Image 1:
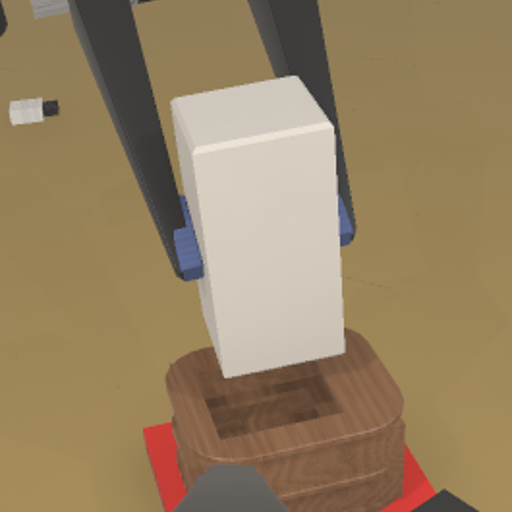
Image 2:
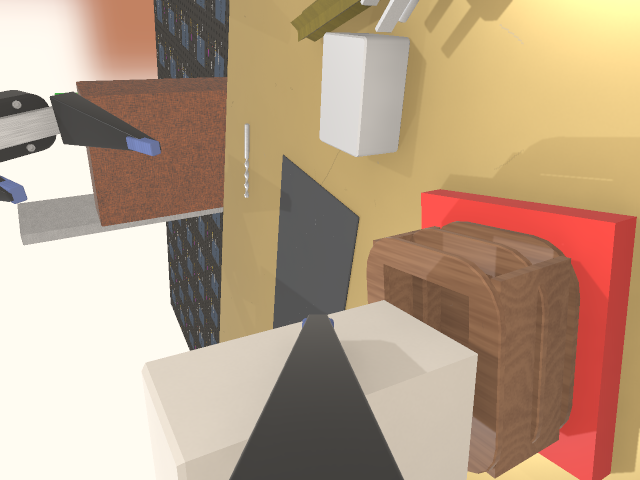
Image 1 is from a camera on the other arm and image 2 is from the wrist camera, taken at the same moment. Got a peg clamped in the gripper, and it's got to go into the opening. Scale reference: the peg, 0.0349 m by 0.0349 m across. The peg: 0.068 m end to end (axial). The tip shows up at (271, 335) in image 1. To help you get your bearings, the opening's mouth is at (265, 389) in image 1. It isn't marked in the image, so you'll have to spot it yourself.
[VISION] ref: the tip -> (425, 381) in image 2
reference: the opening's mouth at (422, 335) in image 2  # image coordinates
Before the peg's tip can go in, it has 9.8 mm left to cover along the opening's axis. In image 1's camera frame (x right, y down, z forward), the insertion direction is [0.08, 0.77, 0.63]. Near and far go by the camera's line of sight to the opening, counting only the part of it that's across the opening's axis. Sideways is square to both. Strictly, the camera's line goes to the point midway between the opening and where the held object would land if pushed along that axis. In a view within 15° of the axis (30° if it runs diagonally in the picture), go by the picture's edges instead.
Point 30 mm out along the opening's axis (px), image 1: (259, 300)
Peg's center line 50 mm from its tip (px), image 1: (254, 177)
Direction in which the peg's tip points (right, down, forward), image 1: [0.11, 0.76, 0.64]
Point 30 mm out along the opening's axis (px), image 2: (336, 366)
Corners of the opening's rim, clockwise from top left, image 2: (383, 263), (469, 296), (467, 418), (387, 364)
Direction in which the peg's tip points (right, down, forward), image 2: [0.87, -0.15, 0.46]
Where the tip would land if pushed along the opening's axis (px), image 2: (452, 370)
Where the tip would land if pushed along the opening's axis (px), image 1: (273, 362)

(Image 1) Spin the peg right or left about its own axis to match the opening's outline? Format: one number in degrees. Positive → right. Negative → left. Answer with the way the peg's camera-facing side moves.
3

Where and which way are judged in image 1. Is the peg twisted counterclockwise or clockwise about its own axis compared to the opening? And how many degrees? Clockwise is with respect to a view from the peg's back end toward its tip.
Clockwise, 3°

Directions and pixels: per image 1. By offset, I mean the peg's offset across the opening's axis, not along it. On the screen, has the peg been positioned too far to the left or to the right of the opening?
It has been positioned too far to the right.

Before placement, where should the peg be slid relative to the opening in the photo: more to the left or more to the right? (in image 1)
It should be slid more to the left.

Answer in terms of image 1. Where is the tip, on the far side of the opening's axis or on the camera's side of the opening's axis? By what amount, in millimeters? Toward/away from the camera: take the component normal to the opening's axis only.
Far side, 13.1 mm

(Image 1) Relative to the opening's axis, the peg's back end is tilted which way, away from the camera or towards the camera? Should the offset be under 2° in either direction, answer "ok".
ok

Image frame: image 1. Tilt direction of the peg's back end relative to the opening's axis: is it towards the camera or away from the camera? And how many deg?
Towards, 1°

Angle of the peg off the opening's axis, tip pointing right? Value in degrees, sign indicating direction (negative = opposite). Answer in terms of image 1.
2

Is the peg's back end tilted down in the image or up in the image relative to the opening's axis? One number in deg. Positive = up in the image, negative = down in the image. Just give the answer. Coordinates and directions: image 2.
2

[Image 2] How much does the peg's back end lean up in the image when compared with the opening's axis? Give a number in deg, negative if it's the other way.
2
